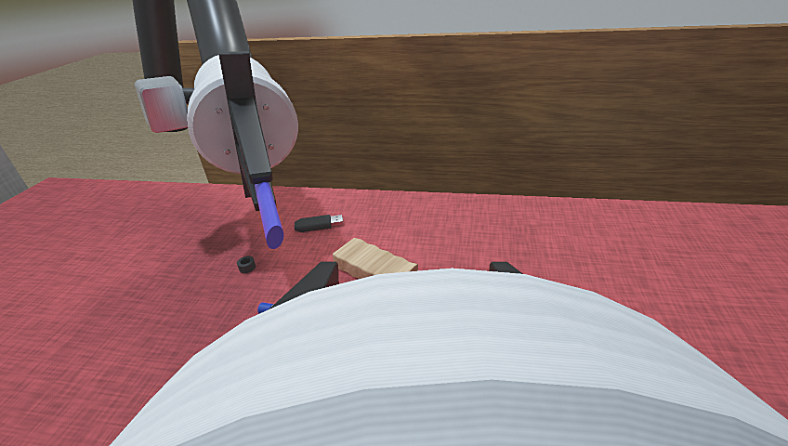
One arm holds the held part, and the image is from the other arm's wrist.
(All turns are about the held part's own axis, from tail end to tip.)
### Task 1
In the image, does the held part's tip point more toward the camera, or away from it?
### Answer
Toward
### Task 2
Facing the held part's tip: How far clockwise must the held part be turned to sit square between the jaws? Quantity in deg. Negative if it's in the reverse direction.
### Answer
-16.6
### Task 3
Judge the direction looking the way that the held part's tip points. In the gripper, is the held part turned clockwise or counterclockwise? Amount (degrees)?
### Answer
Counterclockwise, 16.6°
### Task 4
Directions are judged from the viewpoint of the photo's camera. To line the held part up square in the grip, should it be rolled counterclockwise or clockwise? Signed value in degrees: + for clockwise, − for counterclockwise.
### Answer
-16.6
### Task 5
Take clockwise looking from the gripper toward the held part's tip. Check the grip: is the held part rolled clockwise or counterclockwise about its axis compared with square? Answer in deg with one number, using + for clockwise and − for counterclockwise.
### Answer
-16.6
